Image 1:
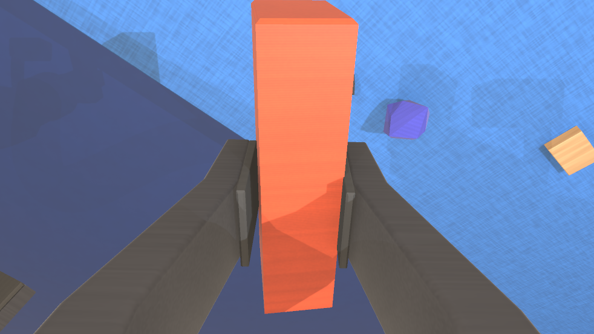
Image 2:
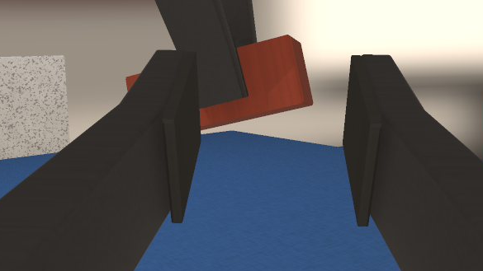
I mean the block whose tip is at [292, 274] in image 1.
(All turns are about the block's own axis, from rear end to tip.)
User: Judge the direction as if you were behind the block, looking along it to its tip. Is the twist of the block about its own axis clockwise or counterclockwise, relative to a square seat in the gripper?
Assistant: counterclockwise
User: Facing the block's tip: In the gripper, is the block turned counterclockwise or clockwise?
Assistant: clockwise
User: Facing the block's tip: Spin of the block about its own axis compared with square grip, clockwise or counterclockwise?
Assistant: clockwise
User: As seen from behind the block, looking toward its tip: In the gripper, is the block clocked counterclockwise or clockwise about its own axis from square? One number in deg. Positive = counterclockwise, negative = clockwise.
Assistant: 8.0
